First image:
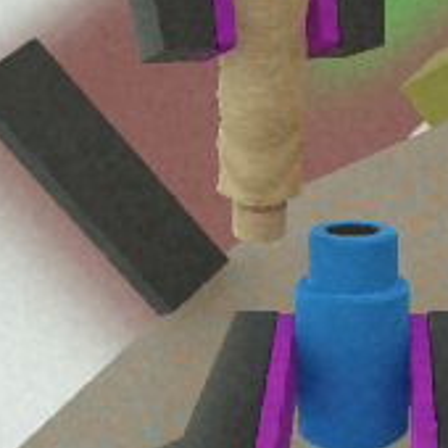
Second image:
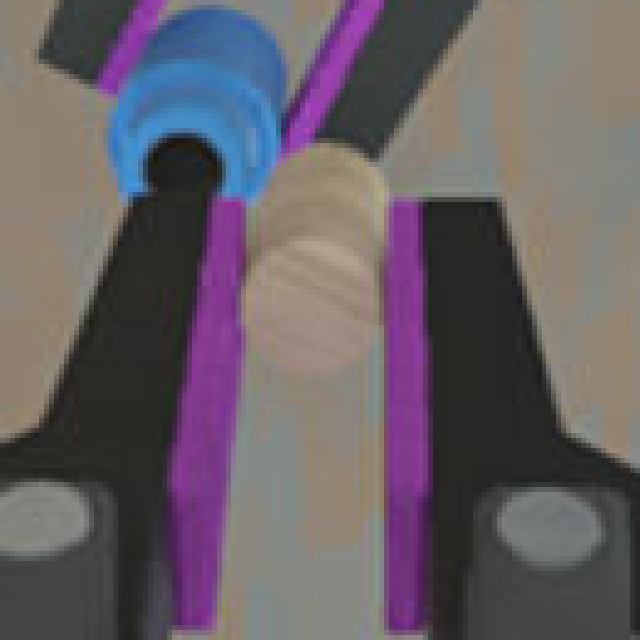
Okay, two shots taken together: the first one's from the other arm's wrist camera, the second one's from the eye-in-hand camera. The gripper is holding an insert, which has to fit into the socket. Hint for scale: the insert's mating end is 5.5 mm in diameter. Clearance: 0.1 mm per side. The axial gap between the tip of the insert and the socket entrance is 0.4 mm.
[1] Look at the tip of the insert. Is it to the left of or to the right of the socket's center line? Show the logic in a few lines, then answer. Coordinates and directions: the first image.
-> Tip at [259, 234], socket at [352, 229]
Gap along the axis ≈ 0.4 mm
Pushed straight in, it lands at [259, 238]
Its miss has a component of 92.8 px left
Scale that way ≈ 9.24 px/mm
Offset = 92.8 / 9.24 = 10.0 mm
Final answer: left
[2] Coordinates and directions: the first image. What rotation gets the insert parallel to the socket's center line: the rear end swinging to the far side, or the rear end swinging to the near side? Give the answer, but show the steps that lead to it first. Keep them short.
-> If it were straight, the insert would be seen about 76° from end-on
It's seen about 71° from end-on
Its rear end leans 76 - 71 = 5° to the near side, so its tip points to the far side
Final answer: far side
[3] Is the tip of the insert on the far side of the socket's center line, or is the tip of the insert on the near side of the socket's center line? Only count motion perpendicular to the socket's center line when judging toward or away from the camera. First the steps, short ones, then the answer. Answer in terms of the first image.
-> The first image: tip at [259, 234], socket at [352, 229]
The second image: tip at [328, 188], socket at [183, 171]
Let g be the gap along the axis, d the offset away from the first image's camera, and s the offset to the right in the first image
s ≈ -10.0 mm
In the first image it looks -0.5 mm out along the axis: 0.97 g + 0.24 d + 0.01 s = -0.5
In the second image it looks -1.8 mm out along the axis: 0.34 g + 0.93 d - 0.1 s = -1.8
Solving: g = 0.4 mm, d = -3.1 mm
Final answer: near side
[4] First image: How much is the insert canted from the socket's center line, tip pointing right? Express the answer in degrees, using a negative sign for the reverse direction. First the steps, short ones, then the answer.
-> Tip at [259, 234]
20 mm back along its center line: [263, 45]
If it were straight, that would be at [254, 43]
The difference has a component of 9.1 px right
At about 10.0 px/mm, that's 9.1 / 10.0 = 0.9 mm
Its rear end leans asin(0.9 / 20) = 3° that way, so its tip points left
Final answer: -3
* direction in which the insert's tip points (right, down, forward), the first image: [-0.06, 0.95, 0.32]
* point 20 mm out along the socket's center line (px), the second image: [150, 278]
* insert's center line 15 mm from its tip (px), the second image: [319, 246]
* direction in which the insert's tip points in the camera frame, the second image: [0.00, -0.18, 0.98]
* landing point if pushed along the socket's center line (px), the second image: [328, 186]
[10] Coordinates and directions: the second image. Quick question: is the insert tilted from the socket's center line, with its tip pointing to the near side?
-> no
